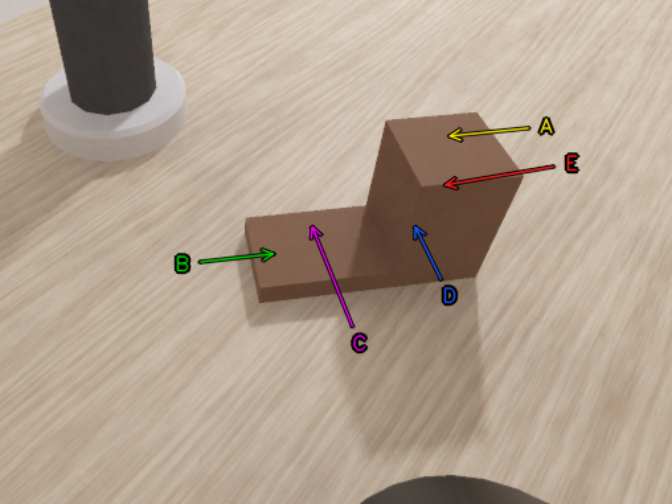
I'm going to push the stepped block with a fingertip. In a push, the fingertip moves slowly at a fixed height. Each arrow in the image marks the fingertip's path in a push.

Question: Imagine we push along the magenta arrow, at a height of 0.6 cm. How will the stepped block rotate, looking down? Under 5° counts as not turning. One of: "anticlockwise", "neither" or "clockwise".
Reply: clockwise
